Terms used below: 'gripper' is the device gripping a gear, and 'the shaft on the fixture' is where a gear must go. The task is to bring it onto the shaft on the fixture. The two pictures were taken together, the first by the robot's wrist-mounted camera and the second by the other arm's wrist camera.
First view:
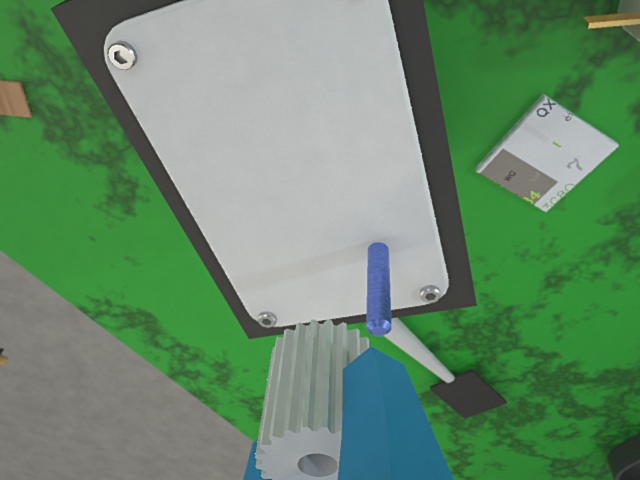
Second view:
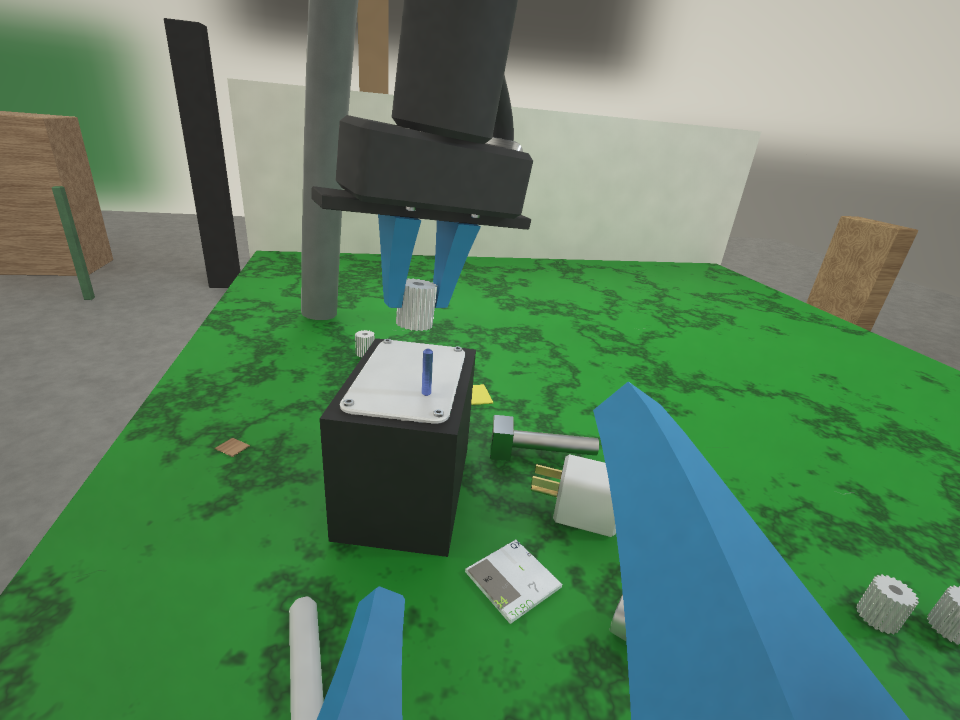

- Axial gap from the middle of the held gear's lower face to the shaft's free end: 0.0109 m
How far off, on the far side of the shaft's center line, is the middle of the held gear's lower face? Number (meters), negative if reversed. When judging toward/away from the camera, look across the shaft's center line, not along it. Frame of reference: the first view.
-0.0042
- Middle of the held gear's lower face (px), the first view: [323, 356]
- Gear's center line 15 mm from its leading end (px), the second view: [417, 298]
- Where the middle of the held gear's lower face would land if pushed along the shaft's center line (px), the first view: [327, 315]
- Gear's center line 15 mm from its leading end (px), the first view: [319, 422]
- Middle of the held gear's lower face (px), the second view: [414, 324]
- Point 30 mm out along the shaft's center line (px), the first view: [380, 467]
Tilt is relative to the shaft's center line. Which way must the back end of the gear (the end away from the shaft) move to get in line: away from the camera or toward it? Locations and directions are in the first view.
Away from the camera
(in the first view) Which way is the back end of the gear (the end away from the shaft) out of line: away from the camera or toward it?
Toward it
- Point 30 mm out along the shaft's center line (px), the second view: [430, 297]
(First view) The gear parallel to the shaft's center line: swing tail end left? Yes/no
Yes
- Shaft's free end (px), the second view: [428, 349]
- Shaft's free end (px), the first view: [378, 331]
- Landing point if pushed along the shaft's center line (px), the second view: [413, 342]
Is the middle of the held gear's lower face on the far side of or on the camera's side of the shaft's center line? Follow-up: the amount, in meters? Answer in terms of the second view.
0.0089 m to the far side
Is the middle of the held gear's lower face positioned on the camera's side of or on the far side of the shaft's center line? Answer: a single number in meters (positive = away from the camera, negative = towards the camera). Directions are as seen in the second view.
+0.0089
